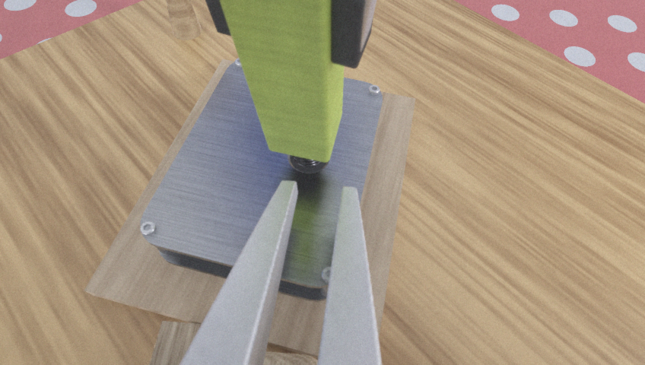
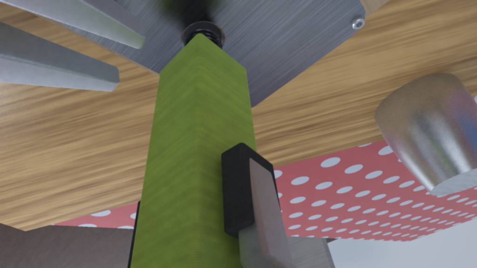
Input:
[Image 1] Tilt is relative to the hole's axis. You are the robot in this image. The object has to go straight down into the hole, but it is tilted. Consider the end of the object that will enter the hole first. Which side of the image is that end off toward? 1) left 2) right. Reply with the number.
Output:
2
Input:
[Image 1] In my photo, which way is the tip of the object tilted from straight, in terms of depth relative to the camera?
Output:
Away from the camera
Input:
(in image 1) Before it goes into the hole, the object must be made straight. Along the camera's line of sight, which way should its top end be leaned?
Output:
Away from the camera
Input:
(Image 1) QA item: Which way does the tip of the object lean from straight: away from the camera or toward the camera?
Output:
The tip leans 10° away from the camera.
